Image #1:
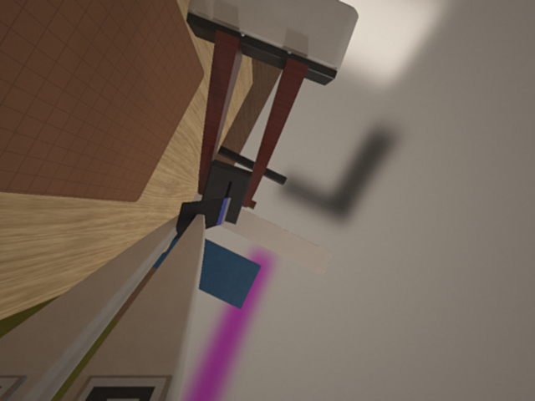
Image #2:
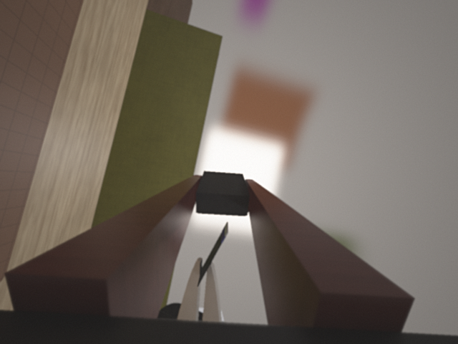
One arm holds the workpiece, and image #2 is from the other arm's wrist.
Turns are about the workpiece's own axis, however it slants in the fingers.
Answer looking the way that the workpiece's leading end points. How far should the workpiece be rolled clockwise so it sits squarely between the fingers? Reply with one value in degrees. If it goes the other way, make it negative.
-18
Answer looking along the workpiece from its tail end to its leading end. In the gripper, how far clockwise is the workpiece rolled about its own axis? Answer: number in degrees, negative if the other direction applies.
18
